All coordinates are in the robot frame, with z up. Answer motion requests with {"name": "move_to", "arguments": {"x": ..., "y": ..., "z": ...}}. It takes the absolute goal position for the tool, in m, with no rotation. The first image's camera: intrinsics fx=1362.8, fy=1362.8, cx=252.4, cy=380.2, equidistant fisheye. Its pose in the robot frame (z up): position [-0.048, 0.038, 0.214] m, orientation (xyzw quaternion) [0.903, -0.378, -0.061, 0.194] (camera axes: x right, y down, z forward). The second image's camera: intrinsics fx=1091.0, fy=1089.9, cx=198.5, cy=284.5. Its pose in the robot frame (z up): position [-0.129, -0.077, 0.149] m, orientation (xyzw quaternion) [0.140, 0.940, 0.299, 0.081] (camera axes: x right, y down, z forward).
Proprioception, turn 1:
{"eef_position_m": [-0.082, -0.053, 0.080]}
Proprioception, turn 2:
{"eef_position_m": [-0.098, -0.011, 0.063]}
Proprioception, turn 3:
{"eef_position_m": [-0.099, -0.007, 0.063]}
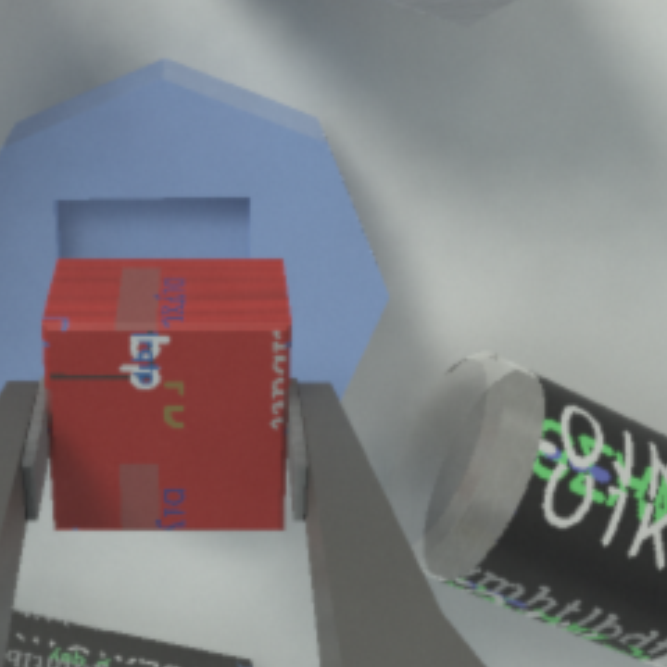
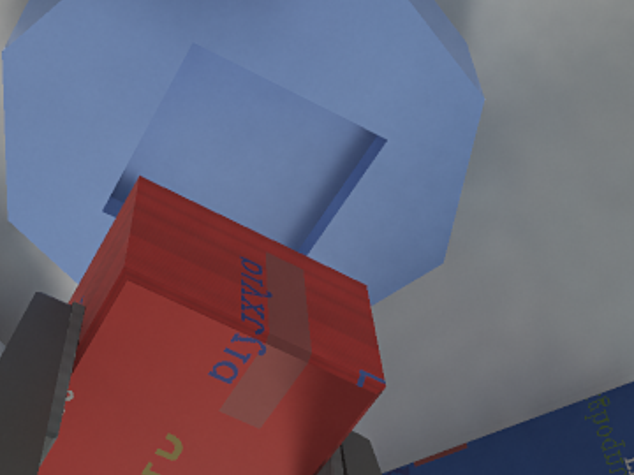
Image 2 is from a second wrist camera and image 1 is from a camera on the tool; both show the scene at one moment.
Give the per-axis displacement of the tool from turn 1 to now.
[-0.017, 0.046, -0.017]
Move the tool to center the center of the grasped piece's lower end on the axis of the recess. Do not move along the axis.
{"name": "move_to", "arguments": {"x": -0.103, "y": -0.006, "z": 0.063}}
